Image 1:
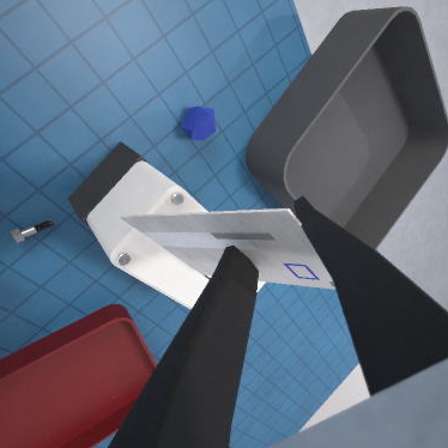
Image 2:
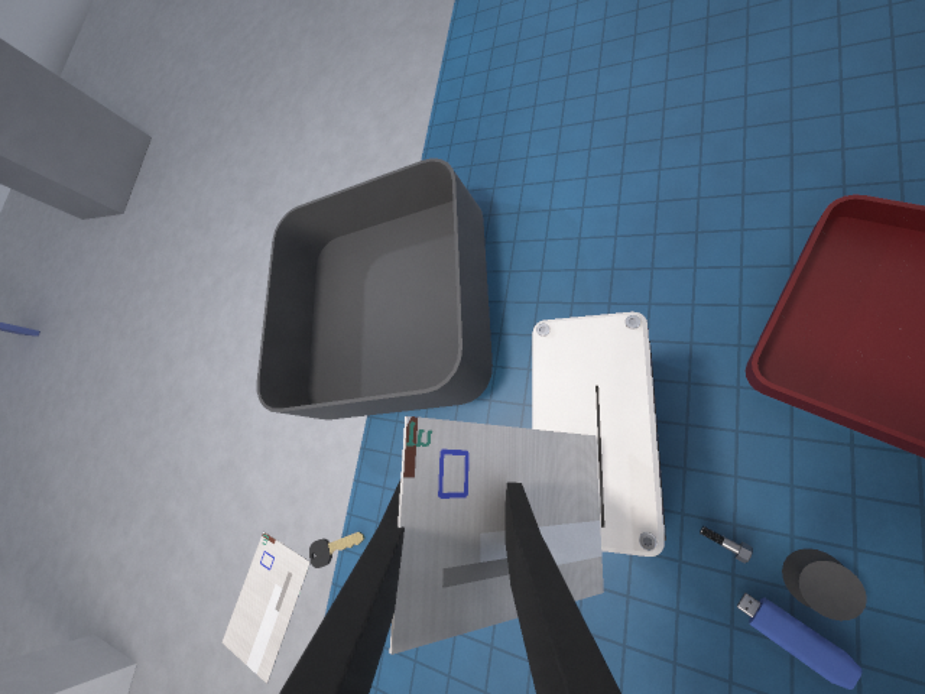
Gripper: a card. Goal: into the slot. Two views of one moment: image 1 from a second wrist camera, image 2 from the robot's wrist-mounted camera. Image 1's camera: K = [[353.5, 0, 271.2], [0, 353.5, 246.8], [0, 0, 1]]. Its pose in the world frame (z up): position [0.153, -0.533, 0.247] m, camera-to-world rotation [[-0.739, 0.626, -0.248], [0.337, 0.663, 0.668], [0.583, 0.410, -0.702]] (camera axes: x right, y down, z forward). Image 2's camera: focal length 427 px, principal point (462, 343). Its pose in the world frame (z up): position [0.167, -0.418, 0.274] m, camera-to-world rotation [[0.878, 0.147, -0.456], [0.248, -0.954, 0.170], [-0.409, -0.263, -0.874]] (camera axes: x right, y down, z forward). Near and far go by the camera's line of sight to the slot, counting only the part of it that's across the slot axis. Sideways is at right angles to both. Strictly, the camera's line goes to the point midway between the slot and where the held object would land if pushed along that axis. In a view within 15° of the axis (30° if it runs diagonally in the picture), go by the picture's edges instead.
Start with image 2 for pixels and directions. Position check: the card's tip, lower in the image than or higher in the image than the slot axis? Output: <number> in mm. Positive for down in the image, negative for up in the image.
20.6
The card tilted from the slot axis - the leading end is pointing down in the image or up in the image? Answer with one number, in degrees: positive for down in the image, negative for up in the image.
0
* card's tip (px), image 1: (165, 248)
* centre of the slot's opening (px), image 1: (188, 263)
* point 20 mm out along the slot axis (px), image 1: (205, 281)
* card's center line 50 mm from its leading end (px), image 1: (245, 252)
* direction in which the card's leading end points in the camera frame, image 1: [-0.80, -0.03, 0.60]
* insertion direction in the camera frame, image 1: [-0.58, -0.41, 0.70]
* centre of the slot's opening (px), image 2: (599, 453)
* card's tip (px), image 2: (598, 510)
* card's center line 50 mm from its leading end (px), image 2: (502, 518)
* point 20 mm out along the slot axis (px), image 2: (592, 451)
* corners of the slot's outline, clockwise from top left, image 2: (595, 388), (598, 387), (604, 524), (601, 524)
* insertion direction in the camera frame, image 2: [0.41, 0.26, 0.87]
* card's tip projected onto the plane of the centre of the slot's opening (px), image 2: (601, 509)
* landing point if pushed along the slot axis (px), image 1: (160, 243)
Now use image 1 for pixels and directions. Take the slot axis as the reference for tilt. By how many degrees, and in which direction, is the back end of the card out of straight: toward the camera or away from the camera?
6°, toward the camera
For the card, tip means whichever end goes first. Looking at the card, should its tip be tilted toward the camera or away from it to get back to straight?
toward
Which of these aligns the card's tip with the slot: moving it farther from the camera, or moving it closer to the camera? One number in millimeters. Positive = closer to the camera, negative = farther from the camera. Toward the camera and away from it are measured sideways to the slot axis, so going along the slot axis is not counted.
-20.4
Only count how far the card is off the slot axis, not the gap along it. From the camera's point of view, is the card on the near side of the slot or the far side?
The near side.
